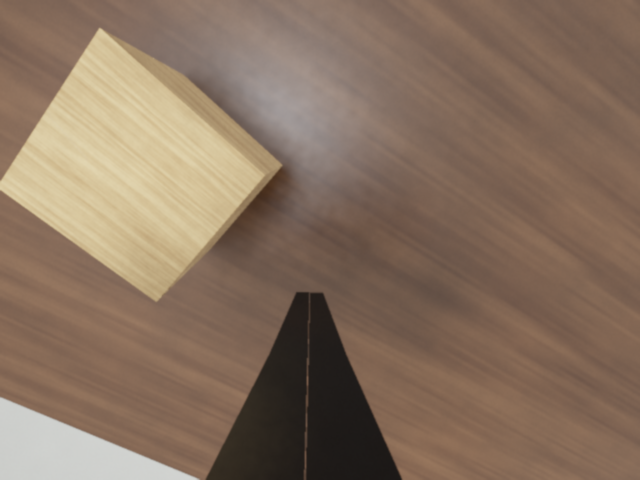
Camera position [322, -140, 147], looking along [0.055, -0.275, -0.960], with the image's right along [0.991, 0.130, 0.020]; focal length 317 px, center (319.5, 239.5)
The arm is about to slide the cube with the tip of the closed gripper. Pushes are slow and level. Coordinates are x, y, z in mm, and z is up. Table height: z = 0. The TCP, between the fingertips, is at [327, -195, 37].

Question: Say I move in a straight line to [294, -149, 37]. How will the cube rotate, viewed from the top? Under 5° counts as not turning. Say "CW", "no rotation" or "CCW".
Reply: CCW

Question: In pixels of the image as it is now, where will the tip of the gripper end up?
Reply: [228, 166]

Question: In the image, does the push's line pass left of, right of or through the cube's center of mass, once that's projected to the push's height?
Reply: Right of it

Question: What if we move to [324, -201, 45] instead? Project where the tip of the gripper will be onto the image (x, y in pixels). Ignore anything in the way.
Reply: [300, 324]

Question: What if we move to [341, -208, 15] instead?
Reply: [335, 306]
